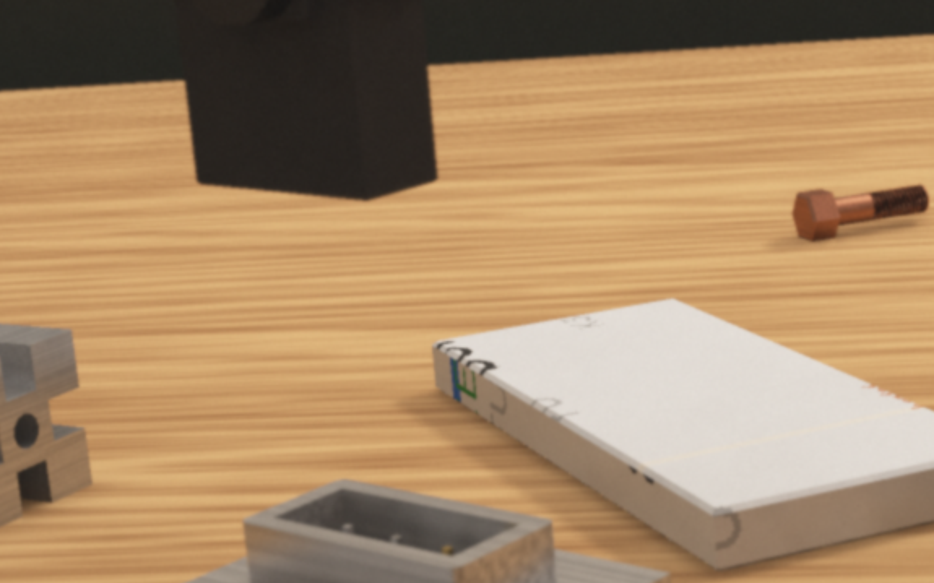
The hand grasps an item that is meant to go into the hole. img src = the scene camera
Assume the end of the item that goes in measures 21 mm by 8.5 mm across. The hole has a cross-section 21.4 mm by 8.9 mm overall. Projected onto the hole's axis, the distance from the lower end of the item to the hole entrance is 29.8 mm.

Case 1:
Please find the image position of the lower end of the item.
[315, 183]
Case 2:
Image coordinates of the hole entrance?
[394, 520]
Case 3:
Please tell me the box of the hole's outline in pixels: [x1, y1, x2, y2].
[272, 488, 520, 556]
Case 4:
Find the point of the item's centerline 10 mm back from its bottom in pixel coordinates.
[302, 67]
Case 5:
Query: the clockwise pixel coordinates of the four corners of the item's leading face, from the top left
[196, 185], [268, 167], [438, 182], [366, 202]
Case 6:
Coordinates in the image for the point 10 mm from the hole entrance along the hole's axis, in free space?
[383, 411]
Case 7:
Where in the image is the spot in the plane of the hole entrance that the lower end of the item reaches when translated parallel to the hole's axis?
[350, 513]
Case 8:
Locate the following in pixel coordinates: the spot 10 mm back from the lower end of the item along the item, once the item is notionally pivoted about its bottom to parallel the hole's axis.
[302, 67]
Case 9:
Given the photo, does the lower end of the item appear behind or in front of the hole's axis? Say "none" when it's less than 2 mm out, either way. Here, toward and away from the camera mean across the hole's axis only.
behind
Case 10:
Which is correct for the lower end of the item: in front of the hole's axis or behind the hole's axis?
behind
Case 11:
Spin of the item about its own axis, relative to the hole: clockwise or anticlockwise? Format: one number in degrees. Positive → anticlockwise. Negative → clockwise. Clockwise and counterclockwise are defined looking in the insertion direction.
-1.6
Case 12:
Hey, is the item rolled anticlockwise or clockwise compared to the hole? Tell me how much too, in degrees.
clockwise, 1.6°
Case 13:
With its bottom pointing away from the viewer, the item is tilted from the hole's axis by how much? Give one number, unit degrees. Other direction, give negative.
0.0
